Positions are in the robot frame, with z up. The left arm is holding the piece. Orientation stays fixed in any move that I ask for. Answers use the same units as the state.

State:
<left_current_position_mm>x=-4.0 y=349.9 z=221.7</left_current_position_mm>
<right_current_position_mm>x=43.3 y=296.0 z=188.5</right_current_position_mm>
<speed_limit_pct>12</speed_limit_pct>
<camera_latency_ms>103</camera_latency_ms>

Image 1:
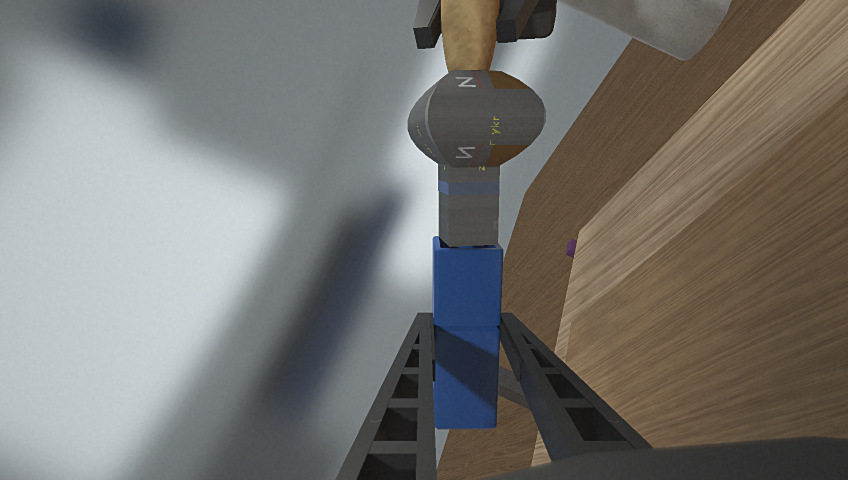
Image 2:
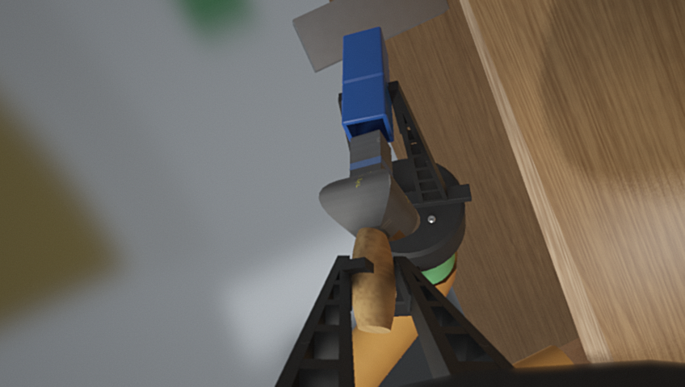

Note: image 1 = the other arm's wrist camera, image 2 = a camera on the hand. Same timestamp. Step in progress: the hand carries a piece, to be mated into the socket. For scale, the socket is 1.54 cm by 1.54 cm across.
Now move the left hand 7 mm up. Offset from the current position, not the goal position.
x=0.0 y=0.0 z=7.0
